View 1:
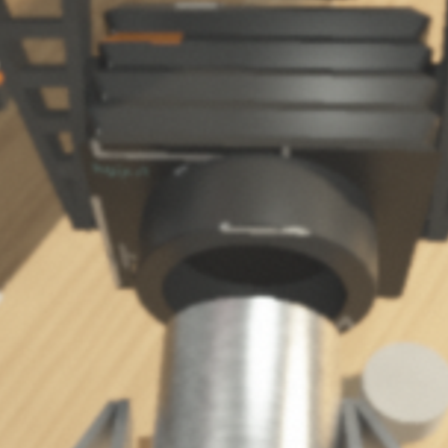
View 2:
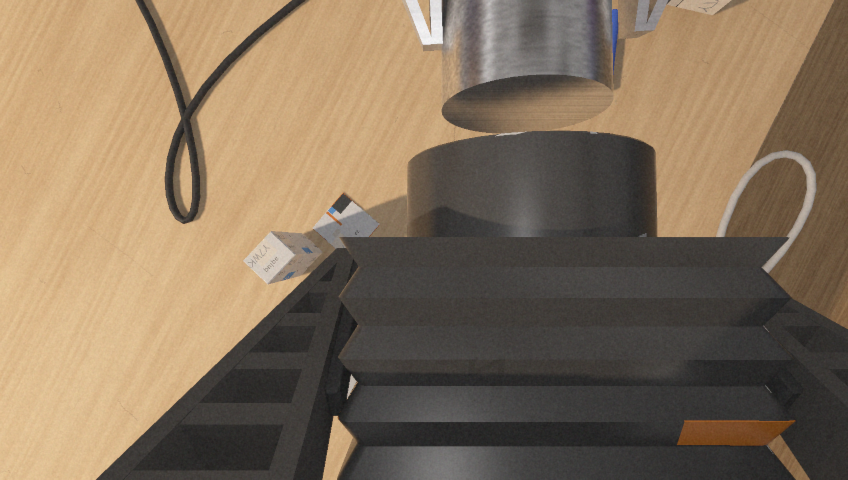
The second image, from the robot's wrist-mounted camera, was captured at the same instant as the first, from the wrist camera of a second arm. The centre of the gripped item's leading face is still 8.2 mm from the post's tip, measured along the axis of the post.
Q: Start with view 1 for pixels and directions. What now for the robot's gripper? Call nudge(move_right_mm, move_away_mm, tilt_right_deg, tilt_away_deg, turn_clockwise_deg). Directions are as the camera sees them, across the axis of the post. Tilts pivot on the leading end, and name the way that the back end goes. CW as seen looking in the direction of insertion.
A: nudge(0.0, -0.6, 0, 0, 0)
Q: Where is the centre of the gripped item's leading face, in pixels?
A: (253, 296)
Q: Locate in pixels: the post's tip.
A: (251, 344)
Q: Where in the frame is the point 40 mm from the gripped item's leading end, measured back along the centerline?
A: (264, 91)
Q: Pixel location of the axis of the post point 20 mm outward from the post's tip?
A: (257, 227)
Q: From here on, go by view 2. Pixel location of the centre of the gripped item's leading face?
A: (523, 164)
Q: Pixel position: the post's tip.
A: (523, 109)
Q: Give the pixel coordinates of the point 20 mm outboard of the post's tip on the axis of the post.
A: (524, 241)
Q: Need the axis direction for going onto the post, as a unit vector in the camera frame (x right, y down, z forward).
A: [0.00, -1.00, 0.04]
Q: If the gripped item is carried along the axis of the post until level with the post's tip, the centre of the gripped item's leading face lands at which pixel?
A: (522, 111)
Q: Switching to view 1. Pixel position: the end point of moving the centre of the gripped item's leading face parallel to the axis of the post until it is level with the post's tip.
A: (251, 346)
